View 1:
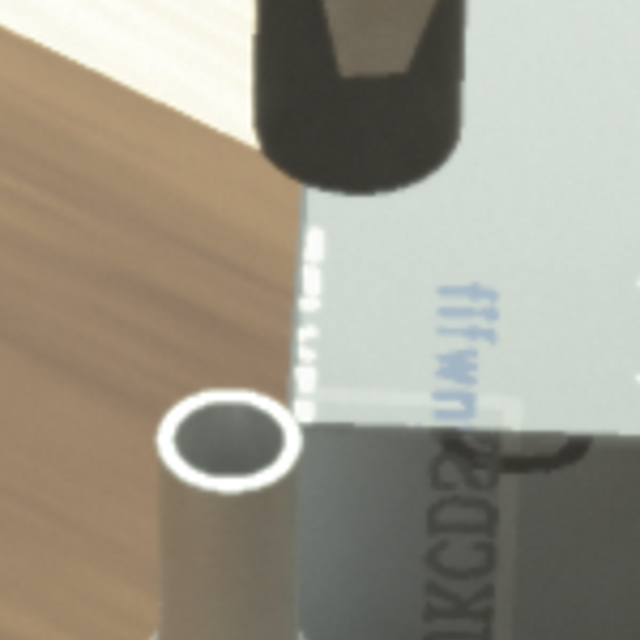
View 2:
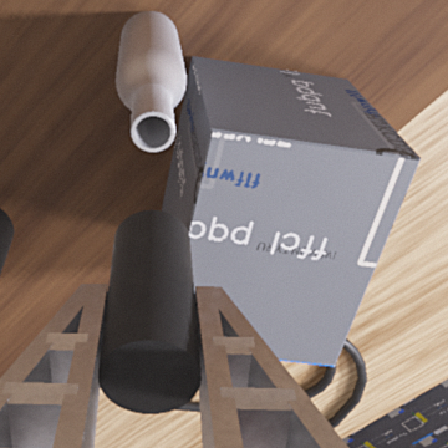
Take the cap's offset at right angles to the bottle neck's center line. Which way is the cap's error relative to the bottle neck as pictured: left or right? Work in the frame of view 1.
Right
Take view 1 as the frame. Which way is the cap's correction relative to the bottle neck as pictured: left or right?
Left
